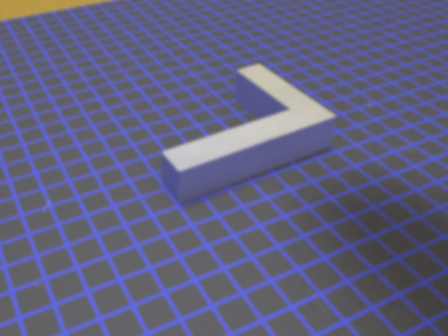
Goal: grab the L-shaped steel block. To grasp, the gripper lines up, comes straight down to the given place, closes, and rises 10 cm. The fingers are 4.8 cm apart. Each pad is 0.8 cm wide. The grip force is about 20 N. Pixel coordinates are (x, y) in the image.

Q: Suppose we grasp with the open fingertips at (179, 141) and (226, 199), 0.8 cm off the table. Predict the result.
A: It's held firmly, and lifts cleanly.
